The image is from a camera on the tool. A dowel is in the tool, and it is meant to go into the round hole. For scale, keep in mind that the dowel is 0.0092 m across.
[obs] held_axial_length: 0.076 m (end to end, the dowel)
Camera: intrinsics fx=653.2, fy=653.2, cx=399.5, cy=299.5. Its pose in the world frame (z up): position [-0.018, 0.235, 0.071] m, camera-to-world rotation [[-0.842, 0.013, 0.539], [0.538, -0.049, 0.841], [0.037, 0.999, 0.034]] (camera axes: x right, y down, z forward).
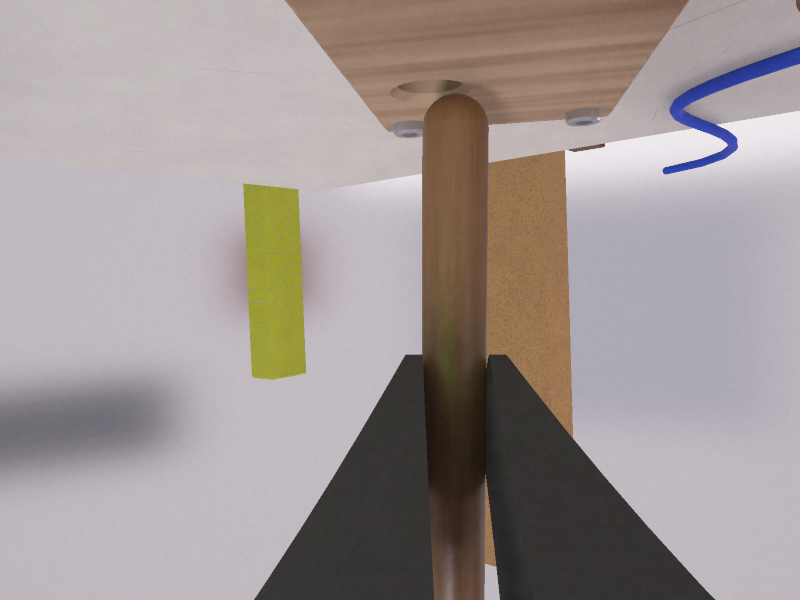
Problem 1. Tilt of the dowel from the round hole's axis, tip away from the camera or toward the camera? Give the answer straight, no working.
Toward

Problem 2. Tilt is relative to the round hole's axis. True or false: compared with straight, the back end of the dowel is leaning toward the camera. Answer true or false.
false

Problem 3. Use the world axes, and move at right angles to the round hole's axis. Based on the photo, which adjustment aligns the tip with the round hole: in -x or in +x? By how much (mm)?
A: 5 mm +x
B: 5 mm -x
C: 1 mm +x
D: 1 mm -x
A

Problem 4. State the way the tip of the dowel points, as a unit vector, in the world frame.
[-0.05, -0.01, -1.00]

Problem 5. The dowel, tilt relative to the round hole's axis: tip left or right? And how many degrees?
Right, 2 deg

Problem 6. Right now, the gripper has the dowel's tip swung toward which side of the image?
Right

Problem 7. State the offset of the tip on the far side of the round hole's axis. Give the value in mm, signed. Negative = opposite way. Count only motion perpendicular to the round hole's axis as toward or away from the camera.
-4

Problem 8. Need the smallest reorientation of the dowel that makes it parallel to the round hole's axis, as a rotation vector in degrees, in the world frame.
[0, -3, 0]

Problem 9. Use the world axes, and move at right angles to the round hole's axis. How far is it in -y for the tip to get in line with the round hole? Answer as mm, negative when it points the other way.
-2

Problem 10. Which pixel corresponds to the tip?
[455, 94]

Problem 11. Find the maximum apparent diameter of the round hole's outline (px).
65 px

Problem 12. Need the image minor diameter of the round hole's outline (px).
18 px

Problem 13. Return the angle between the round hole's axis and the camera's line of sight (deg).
74 deg

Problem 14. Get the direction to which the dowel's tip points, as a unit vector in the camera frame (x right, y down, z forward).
[0.00, -1.00, -0.07]

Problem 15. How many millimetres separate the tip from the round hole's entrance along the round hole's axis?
2 mm

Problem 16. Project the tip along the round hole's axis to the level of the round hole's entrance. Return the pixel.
[455, 81]
